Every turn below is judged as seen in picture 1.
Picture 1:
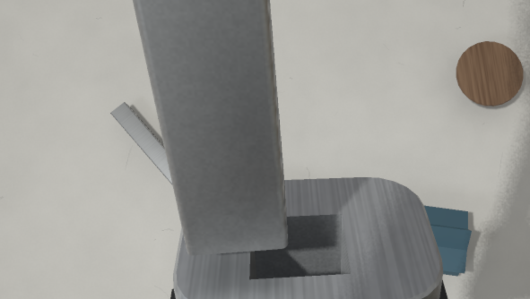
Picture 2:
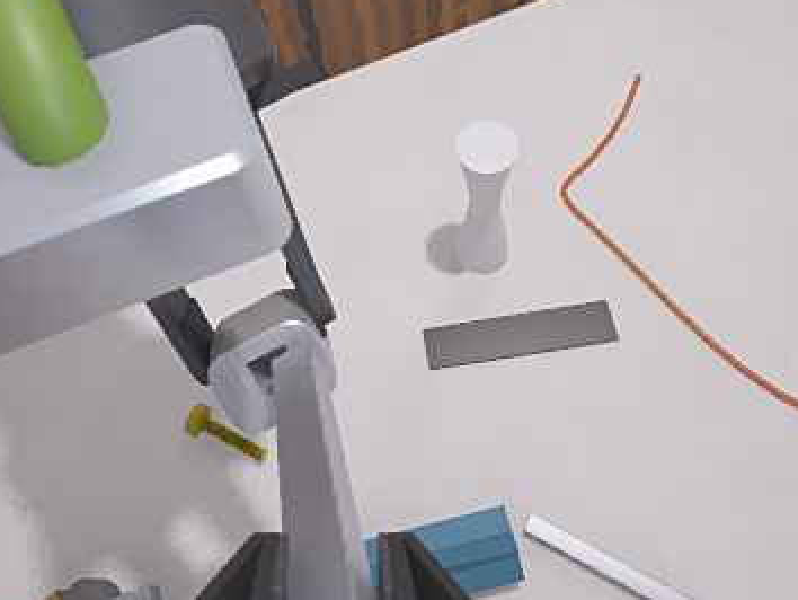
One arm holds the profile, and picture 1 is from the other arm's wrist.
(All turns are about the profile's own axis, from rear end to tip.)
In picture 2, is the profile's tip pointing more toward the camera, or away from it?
Away
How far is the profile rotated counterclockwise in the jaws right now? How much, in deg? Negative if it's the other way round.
27.6
